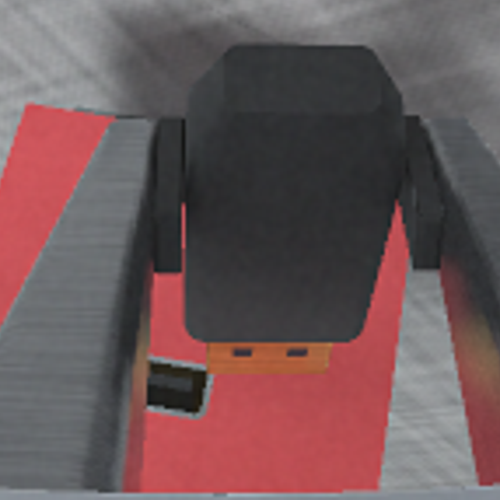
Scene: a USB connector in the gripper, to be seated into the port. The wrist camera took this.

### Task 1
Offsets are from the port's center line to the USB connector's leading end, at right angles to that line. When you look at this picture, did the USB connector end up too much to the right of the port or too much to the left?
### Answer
right
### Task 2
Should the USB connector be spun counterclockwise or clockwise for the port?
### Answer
Clockwise
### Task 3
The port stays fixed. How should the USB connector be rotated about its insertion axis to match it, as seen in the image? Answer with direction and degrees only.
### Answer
clockwise 10 degrees
